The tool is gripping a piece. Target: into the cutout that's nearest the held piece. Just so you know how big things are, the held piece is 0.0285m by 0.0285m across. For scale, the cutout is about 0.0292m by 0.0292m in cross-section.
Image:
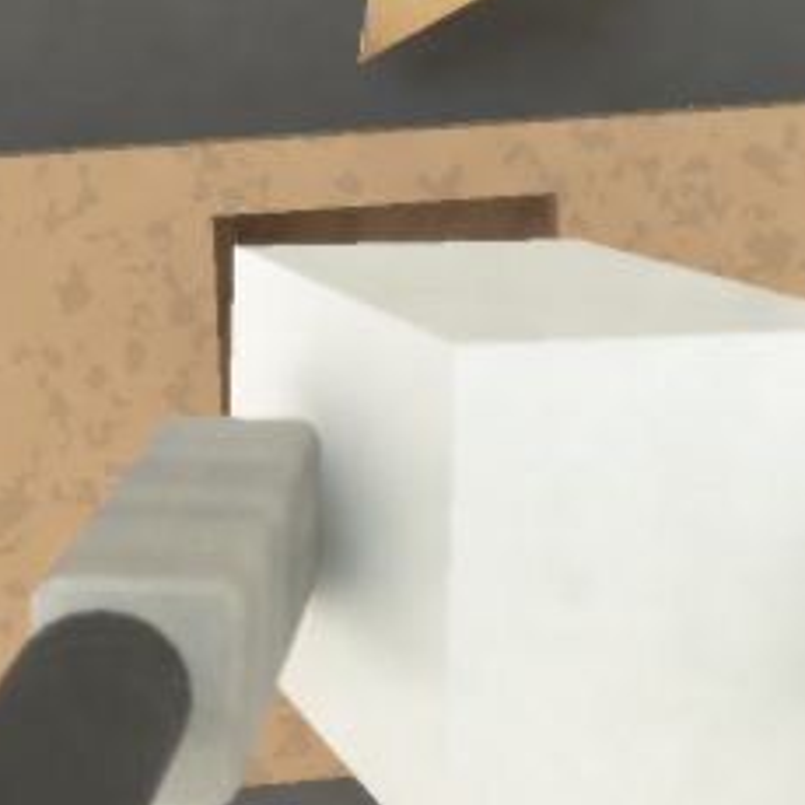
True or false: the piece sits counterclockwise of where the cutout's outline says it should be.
False.
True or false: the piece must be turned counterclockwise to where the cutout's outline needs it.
True
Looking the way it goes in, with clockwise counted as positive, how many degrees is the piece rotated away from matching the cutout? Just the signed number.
+4
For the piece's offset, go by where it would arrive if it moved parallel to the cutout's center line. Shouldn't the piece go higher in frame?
Yes
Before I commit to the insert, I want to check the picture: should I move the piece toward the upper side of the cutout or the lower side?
Move it toward the upper side in the picture.
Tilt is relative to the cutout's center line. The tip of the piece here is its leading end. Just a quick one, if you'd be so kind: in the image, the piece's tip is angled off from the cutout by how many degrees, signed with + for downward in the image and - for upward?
-2°
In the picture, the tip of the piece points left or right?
left
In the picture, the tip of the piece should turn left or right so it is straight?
right
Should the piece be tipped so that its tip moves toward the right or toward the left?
Its tip should move toward the right.
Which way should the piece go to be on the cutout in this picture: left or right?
left
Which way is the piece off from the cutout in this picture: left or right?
right
